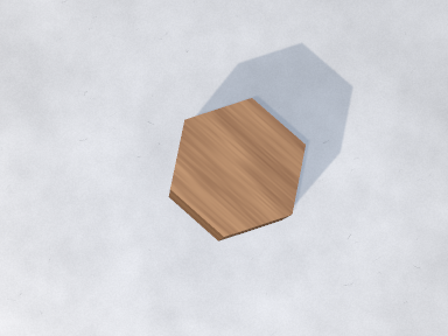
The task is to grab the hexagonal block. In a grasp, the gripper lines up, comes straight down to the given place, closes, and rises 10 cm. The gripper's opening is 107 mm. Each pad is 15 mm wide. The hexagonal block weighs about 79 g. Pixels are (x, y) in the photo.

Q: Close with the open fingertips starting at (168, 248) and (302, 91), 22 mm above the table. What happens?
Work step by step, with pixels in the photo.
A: Way in: clear.
The fingers overlap it by 19 mm from their tips.
Width at the pads: 61 mm
Once gripped, the pads press on it head-on.
Weight: about 79 g
Center of mass: (234, 171), 0 mm horizontally from the middle of where it's gripped
The pads can hold that.
Answer: It's held firmly, and lifts cleanly.
